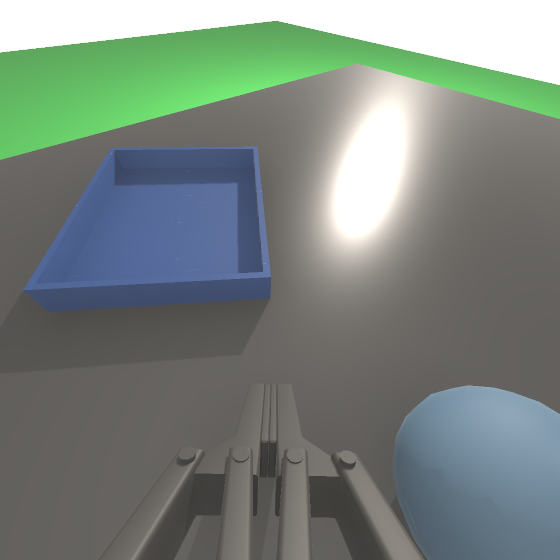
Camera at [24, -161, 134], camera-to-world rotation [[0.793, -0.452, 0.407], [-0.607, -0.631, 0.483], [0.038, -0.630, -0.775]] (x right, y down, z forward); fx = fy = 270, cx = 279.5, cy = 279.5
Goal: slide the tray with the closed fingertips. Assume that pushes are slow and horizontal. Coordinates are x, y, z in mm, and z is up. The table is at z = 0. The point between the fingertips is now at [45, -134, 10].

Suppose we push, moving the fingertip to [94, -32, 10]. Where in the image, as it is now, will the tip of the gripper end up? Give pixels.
[240, 229]

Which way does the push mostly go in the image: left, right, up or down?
up

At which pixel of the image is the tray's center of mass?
[178, 215]

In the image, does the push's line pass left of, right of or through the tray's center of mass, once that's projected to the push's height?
Right of it

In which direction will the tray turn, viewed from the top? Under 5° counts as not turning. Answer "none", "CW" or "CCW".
CCW

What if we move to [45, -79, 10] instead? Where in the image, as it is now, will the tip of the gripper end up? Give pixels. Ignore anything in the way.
[209, 311]
